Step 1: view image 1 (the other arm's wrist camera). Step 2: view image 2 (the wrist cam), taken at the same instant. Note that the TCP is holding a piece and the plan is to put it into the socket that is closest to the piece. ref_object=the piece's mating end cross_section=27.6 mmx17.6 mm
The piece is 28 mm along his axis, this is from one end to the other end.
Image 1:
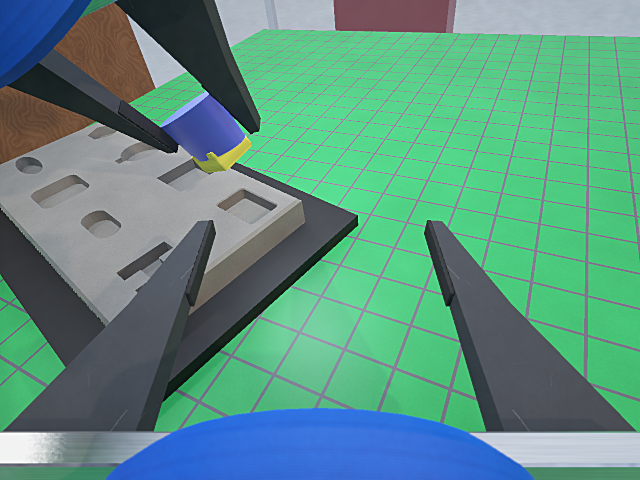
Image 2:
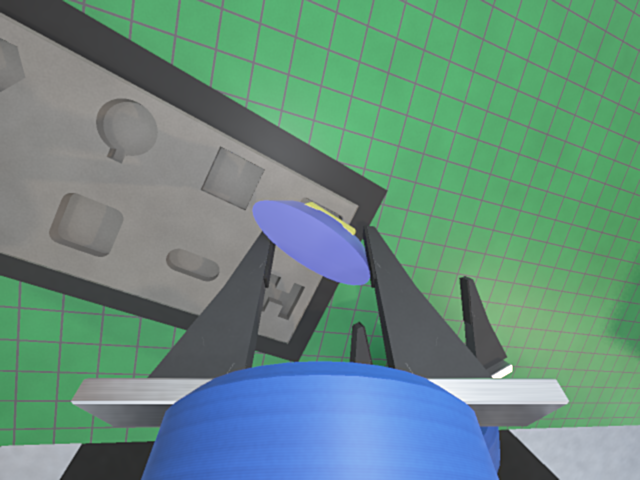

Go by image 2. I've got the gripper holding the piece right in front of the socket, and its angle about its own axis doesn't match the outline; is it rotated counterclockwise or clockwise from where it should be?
It's rotated 3° clockwise from where it should be.
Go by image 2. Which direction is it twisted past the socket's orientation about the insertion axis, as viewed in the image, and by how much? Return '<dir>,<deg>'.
clockwise,3
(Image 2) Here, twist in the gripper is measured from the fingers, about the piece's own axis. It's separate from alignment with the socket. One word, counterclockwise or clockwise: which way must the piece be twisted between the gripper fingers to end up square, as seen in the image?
counterclockwise
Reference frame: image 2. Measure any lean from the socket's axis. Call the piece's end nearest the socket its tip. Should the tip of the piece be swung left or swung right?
It should be swung left.
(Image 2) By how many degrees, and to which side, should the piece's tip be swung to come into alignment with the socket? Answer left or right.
29 degrees, left
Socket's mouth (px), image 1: [246, 204]
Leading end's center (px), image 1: [228, 159]
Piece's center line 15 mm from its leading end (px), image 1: [205, 133]
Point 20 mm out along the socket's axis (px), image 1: [236, 171]
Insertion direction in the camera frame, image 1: [0.11, 0.73, 0.67]
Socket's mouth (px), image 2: [317, 220]
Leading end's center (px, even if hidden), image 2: [325, 229]
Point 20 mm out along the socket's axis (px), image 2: [326, 226]
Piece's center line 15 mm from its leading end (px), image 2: [317, 235]
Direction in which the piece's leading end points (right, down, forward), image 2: [0.25, -0.24, 0.94]
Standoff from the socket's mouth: 26 mm
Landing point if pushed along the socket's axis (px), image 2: [313, 221]
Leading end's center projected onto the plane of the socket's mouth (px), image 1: [242, 204]
